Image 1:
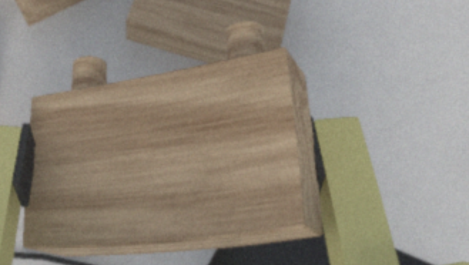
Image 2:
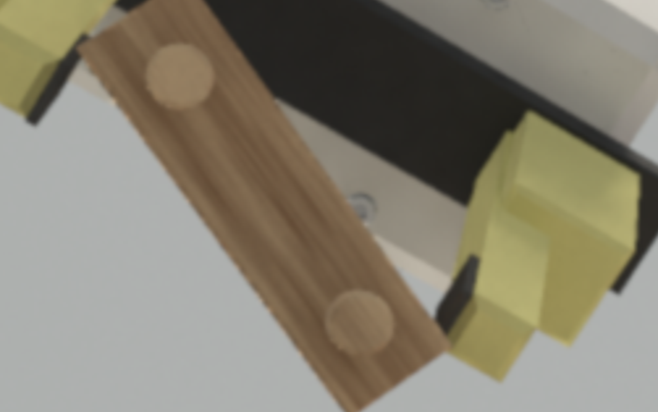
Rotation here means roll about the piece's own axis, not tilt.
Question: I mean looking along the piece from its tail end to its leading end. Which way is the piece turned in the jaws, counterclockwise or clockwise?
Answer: Counterclockwise
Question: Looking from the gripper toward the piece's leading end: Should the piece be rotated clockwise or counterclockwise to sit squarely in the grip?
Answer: Clockwise
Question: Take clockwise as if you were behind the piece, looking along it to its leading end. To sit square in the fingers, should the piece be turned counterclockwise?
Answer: No
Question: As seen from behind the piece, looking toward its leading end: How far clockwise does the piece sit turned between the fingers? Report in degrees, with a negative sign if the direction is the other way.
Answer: -25
